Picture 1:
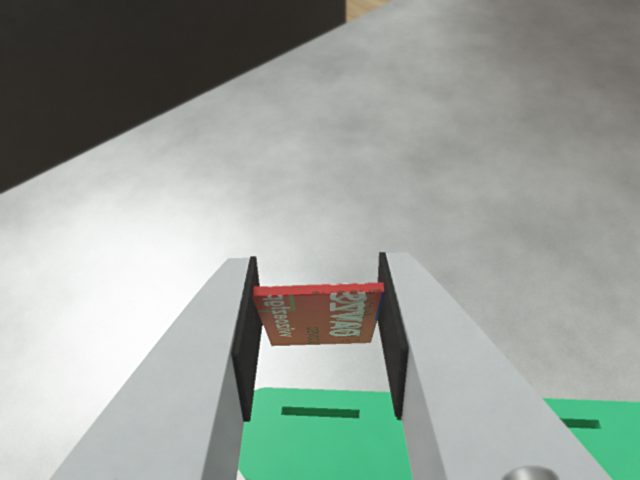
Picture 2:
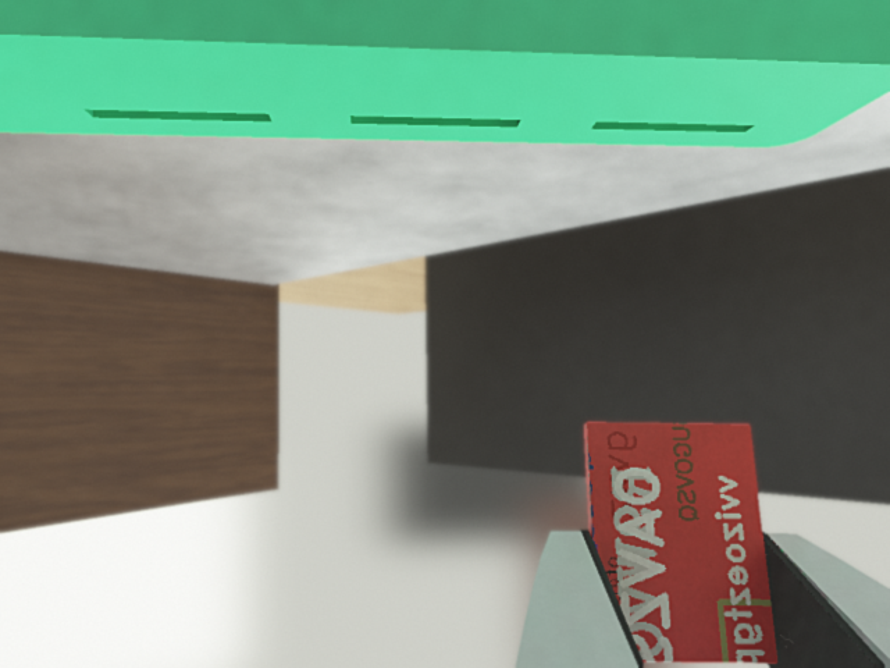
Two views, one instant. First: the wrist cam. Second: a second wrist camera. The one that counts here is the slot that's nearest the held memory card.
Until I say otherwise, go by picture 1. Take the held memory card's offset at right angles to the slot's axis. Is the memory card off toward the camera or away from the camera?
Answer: away from the camera
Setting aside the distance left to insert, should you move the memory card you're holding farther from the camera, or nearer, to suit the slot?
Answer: Nearer
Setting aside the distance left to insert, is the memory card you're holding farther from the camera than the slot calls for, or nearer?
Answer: Farther
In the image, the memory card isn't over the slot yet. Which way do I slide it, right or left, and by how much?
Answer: Left, 2.5 mm
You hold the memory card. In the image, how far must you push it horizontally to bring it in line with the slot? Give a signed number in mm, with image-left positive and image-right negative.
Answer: +2.5 mm
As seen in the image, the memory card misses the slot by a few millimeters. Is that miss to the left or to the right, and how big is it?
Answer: To the right, 2.5 mm
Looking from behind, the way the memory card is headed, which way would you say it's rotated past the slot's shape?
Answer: Counterclockwise.
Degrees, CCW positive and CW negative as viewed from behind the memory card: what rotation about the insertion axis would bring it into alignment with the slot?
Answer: -5°
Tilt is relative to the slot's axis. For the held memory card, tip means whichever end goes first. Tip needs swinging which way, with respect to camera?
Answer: Toward the camera.
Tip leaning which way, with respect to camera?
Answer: Away from the camera.
